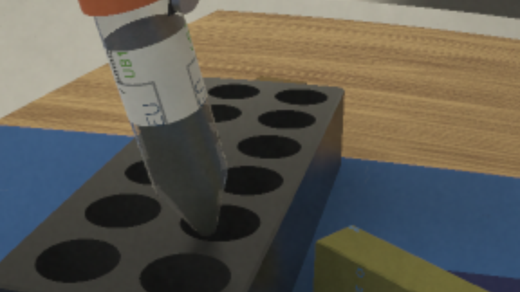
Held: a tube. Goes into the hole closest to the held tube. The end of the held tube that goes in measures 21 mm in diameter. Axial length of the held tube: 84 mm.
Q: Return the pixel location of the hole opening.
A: (220, 222)
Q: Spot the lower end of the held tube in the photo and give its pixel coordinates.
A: (207, 230)
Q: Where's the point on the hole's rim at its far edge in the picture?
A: (219, 204)
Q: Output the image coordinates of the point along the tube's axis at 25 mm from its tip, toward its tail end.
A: (184, 157)
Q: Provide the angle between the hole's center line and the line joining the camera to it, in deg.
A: 62
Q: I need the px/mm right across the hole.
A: 3.4
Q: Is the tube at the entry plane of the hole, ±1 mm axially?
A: Yes
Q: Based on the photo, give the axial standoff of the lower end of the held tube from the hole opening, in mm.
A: 0.9
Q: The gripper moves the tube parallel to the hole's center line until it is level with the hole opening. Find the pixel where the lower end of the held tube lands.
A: (207, 232)
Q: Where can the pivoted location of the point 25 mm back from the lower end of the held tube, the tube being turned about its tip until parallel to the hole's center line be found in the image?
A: (205, 148)
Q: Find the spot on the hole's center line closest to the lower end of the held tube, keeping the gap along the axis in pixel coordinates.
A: (220, 219)
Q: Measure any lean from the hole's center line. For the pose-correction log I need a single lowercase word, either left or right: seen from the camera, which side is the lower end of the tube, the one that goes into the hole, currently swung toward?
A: right
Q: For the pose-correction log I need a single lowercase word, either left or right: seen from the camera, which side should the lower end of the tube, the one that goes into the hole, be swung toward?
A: left
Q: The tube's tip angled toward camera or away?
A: away
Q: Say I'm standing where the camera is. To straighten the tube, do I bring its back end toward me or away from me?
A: Away
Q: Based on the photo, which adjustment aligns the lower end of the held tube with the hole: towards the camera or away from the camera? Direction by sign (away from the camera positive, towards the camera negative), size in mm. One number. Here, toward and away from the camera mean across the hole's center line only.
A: +6.3
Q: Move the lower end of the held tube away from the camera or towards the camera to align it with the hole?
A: Away
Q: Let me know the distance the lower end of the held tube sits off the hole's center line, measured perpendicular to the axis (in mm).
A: 7.4
